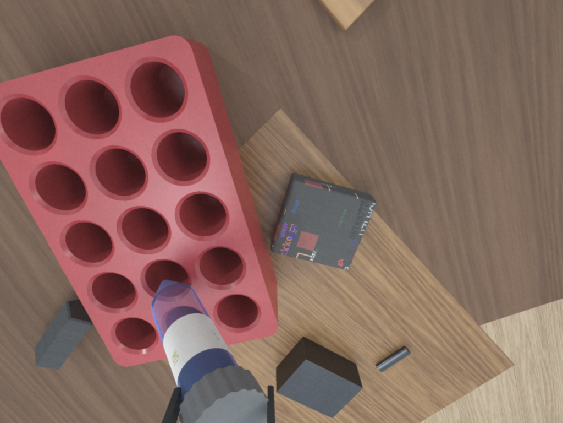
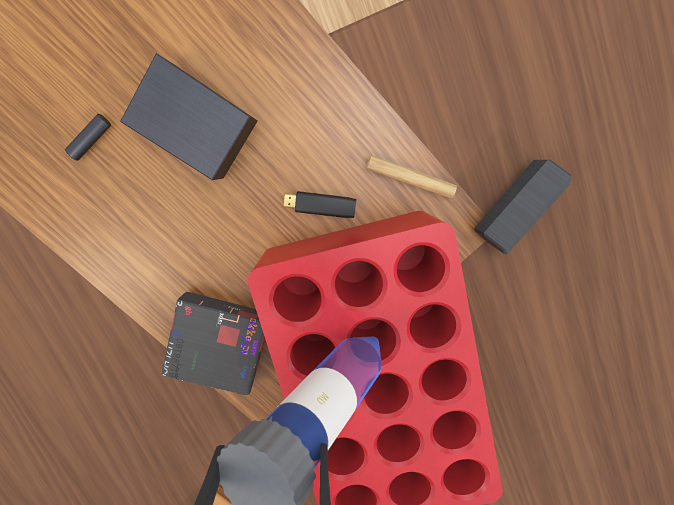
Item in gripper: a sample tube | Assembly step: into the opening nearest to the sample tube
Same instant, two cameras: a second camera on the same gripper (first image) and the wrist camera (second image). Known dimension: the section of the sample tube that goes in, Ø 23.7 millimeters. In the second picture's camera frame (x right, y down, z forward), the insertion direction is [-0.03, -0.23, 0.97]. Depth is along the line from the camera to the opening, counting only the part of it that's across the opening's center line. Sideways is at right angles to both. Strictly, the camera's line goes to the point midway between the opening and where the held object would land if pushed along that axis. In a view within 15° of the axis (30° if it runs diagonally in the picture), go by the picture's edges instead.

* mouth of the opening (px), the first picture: (166, 280)
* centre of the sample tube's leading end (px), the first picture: (165, 284)
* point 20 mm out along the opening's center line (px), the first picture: (155, 302)
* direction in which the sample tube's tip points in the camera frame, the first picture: [-0.49, -0.31, 0.82]
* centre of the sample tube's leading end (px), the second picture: (373, 341)
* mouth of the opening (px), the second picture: (373, 342)
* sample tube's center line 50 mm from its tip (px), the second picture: (331, 393)
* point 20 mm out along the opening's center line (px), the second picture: (378, 361)
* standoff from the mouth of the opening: 2 mm
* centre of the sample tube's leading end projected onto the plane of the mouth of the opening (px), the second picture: (373, 340)
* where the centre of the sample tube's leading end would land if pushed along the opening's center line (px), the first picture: (166, 282)

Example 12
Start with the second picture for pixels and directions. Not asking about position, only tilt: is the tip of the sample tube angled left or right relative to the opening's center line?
right

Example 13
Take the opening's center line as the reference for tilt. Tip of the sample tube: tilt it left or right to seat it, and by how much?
Left by 27°

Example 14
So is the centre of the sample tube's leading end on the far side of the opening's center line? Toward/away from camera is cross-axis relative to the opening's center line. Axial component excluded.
no
